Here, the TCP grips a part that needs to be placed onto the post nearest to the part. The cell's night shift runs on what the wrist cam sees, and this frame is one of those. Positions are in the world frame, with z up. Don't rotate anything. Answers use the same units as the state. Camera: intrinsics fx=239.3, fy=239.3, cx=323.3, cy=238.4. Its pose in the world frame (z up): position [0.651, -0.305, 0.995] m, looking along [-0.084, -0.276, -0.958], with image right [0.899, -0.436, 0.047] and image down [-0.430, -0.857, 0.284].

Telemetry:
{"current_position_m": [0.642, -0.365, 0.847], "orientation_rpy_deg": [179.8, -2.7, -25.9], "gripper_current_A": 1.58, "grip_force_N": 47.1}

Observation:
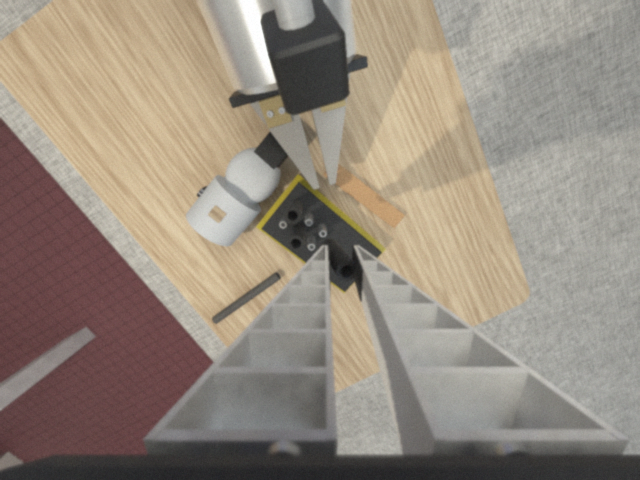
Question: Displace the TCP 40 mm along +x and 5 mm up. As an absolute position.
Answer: [0.682, -0.365, 0.852]
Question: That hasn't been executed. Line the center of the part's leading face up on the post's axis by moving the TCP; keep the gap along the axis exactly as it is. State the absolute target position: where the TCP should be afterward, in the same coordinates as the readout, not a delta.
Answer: [0.639, -0.362, 0.847]
